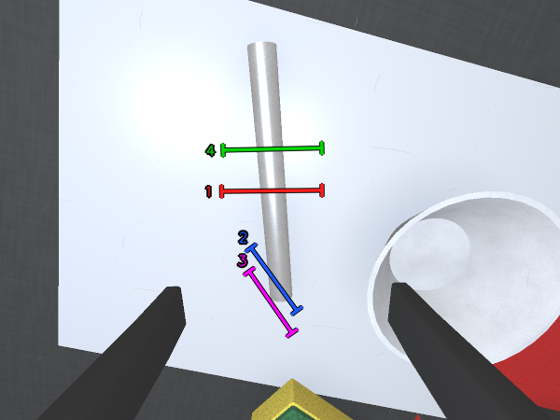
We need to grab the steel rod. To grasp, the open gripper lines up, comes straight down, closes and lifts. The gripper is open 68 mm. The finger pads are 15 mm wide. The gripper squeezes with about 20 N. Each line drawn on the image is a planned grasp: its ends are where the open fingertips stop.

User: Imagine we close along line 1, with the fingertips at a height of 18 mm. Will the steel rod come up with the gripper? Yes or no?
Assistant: No
